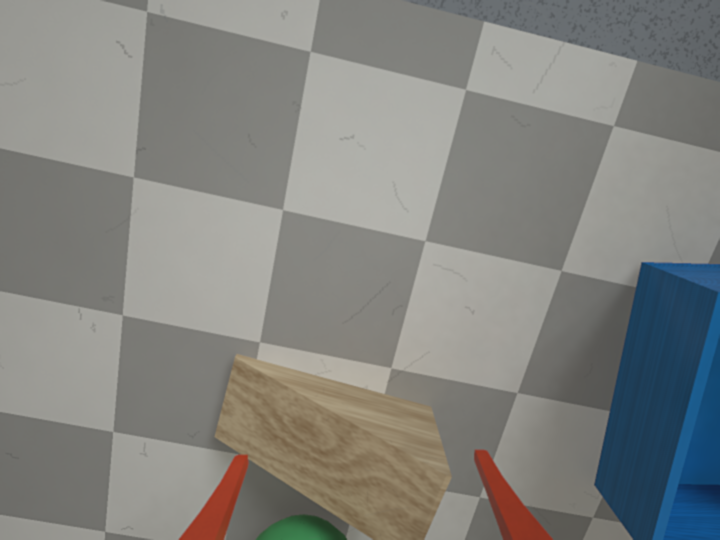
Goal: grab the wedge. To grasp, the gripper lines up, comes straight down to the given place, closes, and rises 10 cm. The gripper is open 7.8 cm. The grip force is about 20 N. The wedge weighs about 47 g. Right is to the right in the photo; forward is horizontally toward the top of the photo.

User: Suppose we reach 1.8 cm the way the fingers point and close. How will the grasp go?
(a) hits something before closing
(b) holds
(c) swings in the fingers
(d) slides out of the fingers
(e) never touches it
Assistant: d
